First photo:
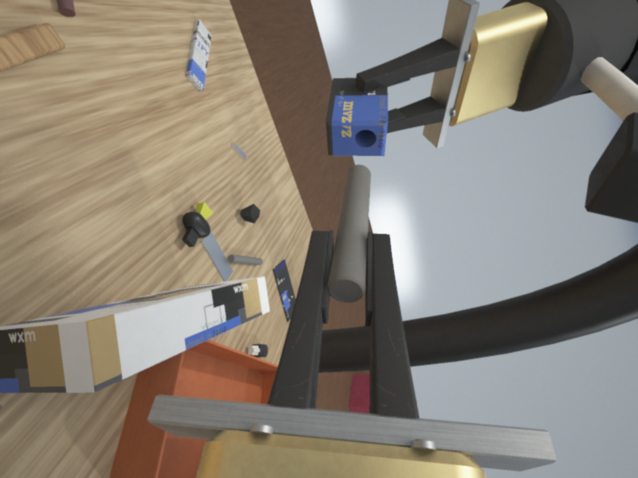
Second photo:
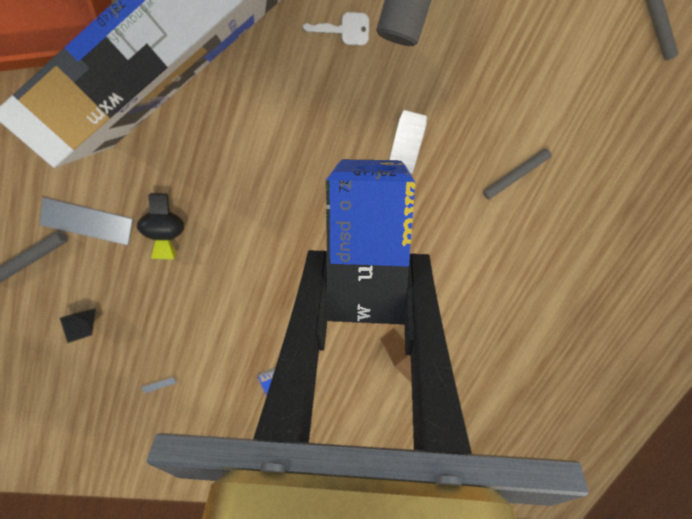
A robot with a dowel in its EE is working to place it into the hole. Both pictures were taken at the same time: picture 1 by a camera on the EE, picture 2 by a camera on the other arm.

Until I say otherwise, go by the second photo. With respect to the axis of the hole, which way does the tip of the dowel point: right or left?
Left

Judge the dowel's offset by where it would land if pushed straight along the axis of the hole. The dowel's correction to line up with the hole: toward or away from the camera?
Toward

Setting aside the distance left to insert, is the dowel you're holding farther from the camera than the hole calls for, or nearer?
Farther
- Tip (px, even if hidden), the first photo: (359, 174)
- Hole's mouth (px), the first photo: (365, 138)
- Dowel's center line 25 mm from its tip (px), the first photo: (355, 203)
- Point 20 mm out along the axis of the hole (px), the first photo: (364, 164)
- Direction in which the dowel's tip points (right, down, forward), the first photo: [0.14, -0.60, 0.78]
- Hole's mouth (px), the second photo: (376, 167)
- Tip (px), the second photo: (396, 39)
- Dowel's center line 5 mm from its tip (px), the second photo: (402, 16)
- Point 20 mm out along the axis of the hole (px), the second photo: (379, 87)
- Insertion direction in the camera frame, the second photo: [-0.01, 0.93, 0.37]
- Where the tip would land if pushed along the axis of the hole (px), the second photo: (389, 167)
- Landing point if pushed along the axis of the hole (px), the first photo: (361, 132)
